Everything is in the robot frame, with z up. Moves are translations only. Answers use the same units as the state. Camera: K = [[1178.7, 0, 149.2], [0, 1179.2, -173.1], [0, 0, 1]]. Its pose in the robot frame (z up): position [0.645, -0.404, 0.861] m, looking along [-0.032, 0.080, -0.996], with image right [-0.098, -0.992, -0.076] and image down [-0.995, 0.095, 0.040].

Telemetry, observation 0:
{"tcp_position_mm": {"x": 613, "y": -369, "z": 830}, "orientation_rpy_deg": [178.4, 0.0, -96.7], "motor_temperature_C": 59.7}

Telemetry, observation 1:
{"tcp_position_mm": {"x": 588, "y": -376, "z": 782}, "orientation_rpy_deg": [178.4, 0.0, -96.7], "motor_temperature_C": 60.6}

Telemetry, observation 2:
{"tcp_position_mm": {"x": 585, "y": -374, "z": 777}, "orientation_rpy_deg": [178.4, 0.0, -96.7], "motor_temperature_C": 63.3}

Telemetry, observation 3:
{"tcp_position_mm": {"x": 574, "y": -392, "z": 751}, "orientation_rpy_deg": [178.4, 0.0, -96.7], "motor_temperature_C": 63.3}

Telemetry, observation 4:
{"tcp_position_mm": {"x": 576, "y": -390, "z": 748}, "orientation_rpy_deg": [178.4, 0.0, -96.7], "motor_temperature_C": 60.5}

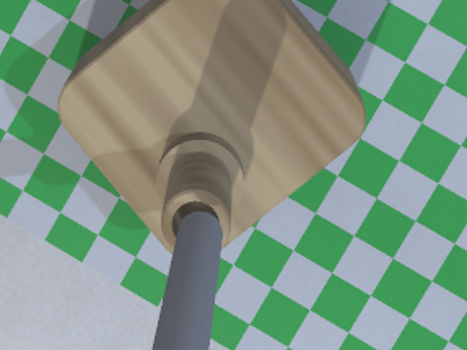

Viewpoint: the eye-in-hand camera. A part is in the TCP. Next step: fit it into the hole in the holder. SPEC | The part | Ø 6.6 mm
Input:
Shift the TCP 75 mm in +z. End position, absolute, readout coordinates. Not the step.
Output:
{"x": 576, "y": -390, "z": 823}
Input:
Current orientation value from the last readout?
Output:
[178.4, 0.0, -96.7]
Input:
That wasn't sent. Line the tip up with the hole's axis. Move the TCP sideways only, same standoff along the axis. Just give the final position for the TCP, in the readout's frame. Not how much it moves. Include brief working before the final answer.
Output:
Now at {"x": 576, "y": -390, "z": 748}
Move by {"x": -1, "y": 1, "z": 0}
x: 576 - 1 = 575
y: -390 + 1 = -389
z: 748 + 0 = 748
Answer: {"x": 575, "y": -389, "z": 748}
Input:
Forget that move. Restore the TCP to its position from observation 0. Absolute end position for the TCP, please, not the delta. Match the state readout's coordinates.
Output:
{"x": 613, "y": -369, "z": 830}
